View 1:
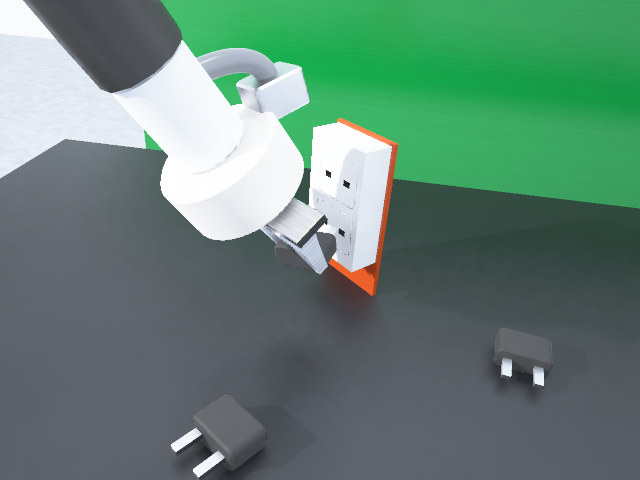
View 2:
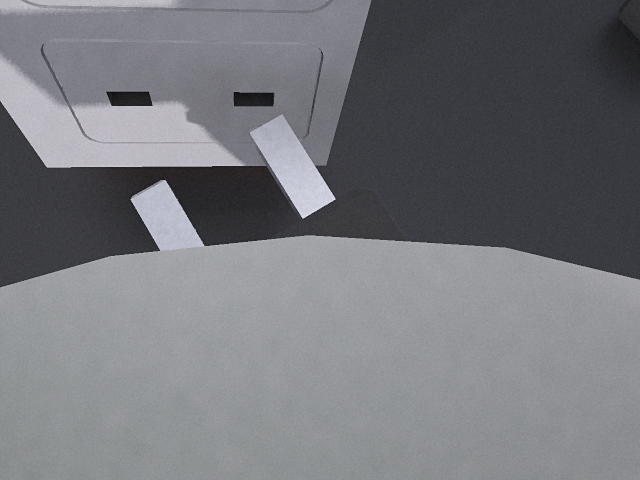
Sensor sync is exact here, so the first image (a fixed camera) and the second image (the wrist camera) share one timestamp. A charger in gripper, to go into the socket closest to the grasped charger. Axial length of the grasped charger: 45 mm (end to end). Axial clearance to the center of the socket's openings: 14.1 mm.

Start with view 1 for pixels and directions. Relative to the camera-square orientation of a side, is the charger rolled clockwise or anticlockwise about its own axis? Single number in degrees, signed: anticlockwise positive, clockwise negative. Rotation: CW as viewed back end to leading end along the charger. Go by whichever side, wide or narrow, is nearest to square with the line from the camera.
34
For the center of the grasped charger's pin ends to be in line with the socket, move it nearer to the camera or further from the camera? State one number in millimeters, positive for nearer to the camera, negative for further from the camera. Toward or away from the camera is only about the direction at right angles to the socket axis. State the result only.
-5.8
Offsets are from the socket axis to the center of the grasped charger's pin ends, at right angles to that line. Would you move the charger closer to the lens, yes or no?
No
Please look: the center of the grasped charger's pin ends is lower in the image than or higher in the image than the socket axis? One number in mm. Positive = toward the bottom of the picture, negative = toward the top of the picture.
-2.7
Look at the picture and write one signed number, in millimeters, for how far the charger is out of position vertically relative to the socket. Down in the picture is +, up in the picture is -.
-2.7 mm
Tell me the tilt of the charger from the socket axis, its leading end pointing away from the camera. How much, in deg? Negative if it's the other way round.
21
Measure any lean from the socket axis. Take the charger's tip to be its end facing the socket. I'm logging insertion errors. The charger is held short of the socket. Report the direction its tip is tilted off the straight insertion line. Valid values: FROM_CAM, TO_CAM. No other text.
FROM_CAM
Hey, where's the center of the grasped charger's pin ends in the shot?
(322, 226)
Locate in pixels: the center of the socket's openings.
(332, 226)
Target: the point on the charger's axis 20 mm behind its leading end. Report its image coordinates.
(312, 240)
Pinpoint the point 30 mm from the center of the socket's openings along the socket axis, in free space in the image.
(303, 236)
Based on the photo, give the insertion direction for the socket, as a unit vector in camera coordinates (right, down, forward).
[0.78, -0.28, 0.56]
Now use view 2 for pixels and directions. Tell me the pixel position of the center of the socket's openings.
(192, 99)
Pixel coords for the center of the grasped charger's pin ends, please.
(207, 157)
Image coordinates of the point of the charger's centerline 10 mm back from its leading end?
(238, 207)
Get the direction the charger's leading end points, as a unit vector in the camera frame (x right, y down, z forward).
[-0.52, -0.84, 0.13]
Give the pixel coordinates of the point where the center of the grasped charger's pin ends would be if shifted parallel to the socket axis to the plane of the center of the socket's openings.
(207, 82)
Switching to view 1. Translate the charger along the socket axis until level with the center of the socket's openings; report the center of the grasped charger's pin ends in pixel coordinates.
(335, 222)
